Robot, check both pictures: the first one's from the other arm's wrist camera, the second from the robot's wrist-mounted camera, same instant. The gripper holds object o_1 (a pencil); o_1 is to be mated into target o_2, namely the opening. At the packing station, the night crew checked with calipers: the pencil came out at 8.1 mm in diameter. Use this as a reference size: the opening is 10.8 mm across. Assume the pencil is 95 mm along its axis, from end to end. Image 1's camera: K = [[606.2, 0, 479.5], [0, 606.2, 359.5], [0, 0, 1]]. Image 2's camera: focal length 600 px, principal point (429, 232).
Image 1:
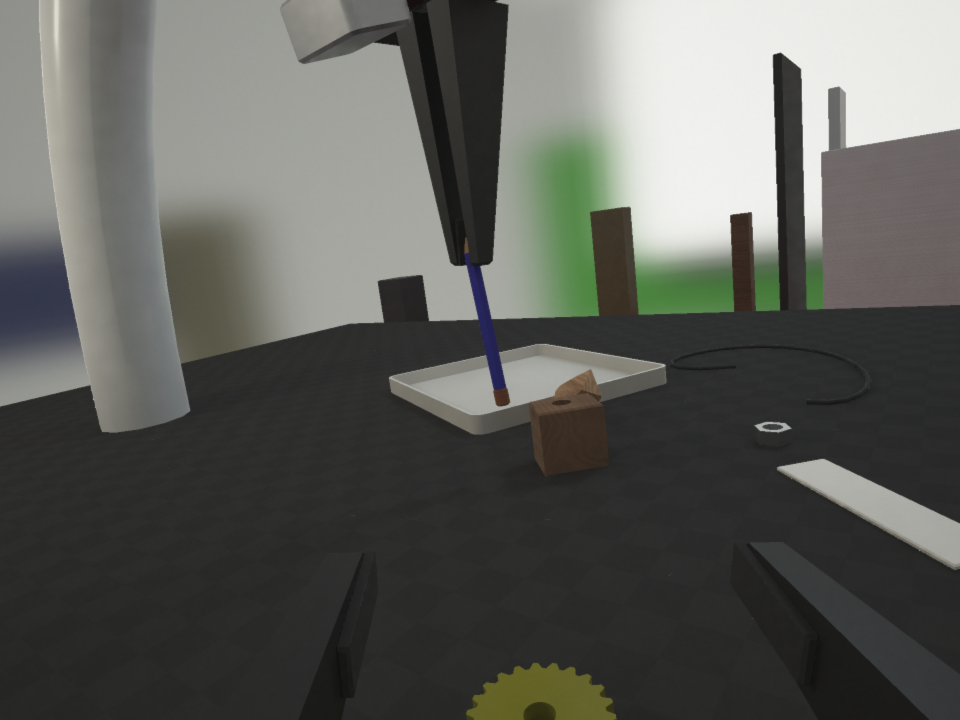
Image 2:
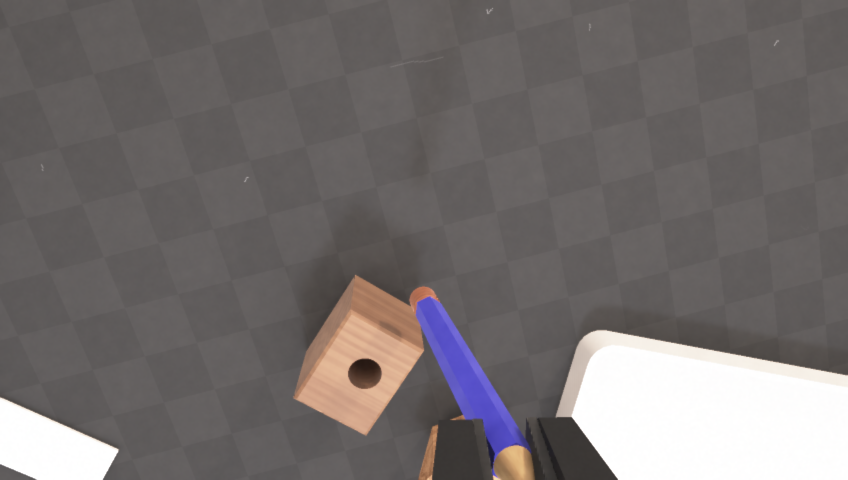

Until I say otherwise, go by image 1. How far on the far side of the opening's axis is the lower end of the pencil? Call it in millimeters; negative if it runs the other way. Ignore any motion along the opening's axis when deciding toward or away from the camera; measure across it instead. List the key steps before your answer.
Image 1: leading end at (503, 405), opening at (561, 402)
Image 2: leading end at (422, 298), opening at (364, 373)
Let g be the gap along the axis, d the offset away from image 1's camera, and s the offset to the right in image 1
s ≈ -31.6 mm
In image 1 it looks 1.5 mm out along the axis: 0.96 g + 0.27 d + 0.01 s = 1.5
In image 2 it looks 15.8 mm across the axis (right is positive): 0.79 d - 0.61 s = 15.8
Solving: g = 3.1 mm, d = -4.4 mm
Answer: -4.4

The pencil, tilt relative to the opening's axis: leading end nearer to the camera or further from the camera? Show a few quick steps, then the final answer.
If it were straight, the pencil would be seen about 75° from end-on
It's seen about 79° from end-on
Its tail end leans 79 - 75 = 4° further from the camera, so its leading end points nearer to the camera
Answer: Nearer

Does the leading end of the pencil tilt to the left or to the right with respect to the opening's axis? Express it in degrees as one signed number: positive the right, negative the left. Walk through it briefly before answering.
Leading end at (503, 405)
50 mm back along its center line: (484, 315)
If it were straight, that would be at (492, 314)
The difference has a component of 8.8 px to the left
At about 1.87 px/mm, that's 8.8 / 1.87 = 4.7 mm
Its tail end leans asin(4.7 / 50) = 5° that way, so its leading end points to the right
Answer: 5
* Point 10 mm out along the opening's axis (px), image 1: (559, 385)
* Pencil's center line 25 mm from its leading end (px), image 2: (439, 329)
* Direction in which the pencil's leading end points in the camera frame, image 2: [-0.20, -0.23, 0.95]
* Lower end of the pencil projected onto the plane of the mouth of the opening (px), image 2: (421, 294)
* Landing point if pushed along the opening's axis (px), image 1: (504, 410)

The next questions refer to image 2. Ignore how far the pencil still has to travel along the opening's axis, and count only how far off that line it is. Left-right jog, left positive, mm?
18.6 mm

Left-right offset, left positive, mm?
-18.6 mm
